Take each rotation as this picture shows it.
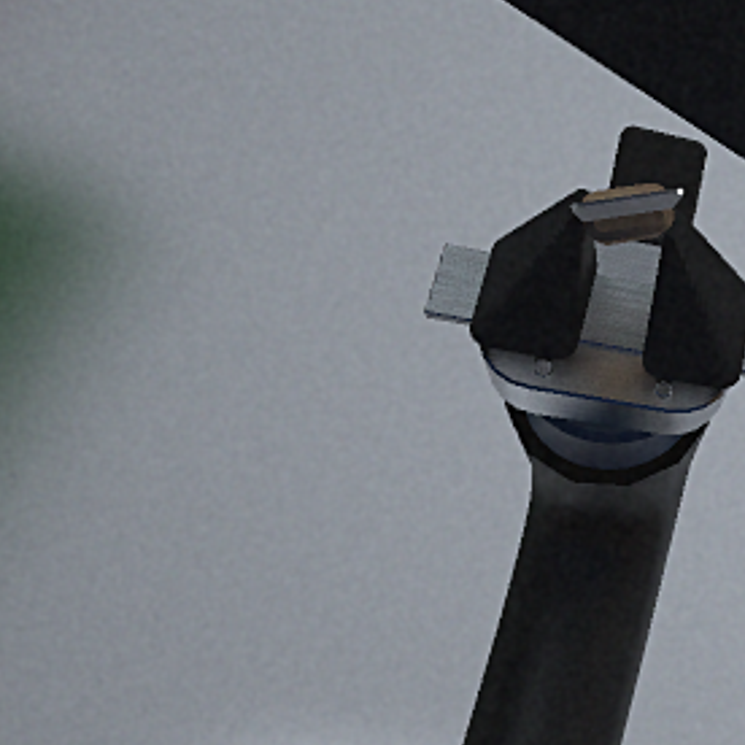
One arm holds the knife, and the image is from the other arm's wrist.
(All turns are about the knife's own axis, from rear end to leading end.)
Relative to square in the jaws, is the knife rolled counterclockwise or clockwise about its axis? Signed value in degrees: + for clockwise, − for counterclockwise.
-23
